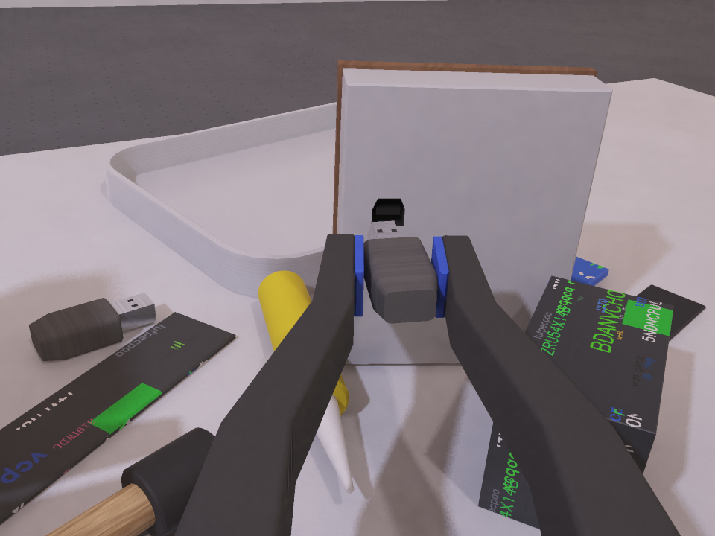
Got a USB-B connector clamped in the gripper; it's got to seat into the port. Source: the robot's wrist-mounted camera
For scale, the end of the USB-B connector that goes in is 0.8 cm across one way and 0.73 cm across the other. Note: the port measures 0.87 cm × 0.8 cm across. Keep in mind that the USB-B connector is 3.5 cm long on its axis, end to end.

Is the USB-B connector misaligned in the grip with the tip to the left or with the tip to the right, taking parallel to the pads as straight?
Left

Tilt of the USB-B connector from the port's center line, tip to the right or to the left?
Left

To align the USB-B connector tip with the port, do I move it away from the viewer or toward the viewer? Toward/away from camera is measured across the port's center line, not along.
Toward

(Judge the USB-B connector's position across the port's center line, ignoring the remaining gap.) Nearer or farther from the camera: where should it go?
nearer
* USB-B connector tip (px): (382, 233)
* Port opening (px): (388, 212)
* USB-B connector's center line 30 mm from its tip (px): (405, 294)
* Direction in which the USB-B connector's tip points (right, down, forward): [-0.13, -0.48, 0.87]
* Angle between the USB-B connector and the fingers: 8°
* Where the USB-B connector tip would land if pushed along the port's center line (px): (379, 218)
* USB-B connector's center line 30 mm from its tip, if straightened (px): (397, 295)
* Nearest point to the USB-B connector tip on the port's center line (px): (392, 227)
